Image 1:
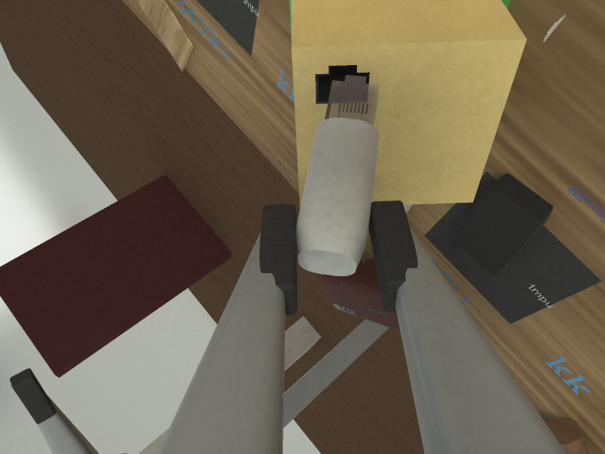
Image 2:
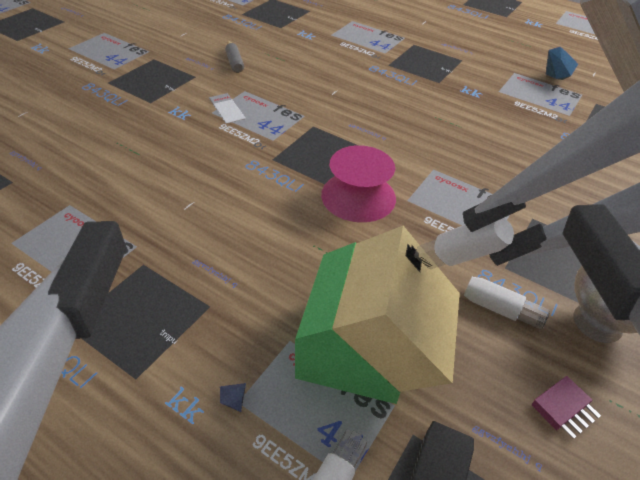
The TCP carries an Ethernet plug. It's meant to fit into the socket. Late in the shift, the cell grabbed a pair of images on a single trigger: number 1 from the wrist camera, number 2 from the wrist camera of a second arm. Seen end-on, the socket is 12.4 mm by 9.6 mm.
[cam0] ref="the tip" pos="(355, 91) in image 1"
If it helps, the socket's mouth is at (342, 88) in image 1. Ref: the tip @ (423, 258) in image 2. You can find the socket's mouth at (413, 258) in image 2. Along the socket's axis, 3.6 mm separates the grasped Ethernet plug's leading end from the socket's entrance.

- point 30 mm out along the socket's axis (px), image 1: (351, 164)
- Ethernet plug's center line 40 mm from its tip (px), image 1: (332, 227)
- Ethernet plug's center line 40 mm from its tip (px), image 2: (487, 235)
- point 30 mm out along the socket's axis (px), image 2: (468, 239)
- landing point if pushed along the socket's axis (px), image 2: (417, 260)
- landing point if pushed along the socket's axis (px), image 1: (353, 83)

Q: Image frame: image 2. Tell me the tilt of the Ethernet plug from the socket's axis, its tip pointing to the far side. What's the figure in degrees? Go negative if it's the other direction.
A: 16

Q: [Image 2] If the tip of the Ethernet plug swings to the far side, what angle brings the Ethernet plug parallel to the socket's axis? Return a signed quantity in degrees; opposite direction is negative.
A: -16

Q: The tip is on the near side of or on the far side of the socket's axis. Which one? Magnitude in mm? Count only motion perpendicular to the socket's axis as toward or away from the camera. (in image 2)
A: far side, 2.9 mm

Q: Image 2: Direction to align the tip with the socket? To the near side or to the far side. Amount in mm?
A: near side, 2.9 mm

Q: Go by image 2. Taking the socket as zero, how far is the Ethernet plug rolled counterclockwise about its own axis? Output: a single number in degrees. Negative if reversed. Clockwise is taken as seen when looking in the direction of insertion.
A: 0

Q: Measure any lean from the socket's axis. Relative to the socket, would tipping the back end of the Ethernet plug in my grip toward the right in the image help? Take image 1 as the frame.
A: Yes
